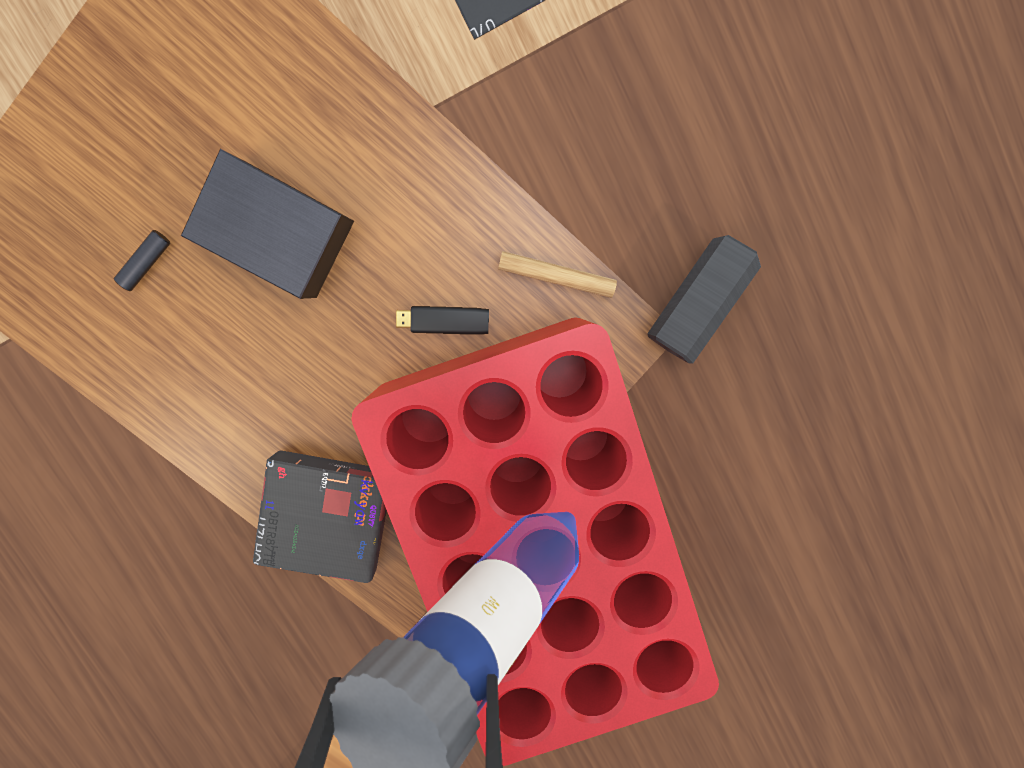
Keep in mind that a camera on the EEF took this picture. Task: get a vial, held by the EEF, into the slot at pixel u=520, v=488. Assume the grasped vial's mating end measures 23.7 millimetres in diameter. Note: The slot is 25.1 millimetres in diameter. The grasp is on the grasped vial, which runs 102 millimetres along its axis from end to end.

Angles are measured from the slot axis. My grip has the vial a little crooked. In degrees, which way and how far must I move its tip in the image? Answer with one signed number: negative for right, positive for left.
28°
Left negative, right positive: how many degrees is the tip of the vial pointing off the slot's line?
28°
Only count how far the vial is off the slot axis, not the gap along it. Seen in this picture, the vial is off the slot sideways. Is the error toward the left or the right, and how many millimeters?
Toward the right, 14.5 mm
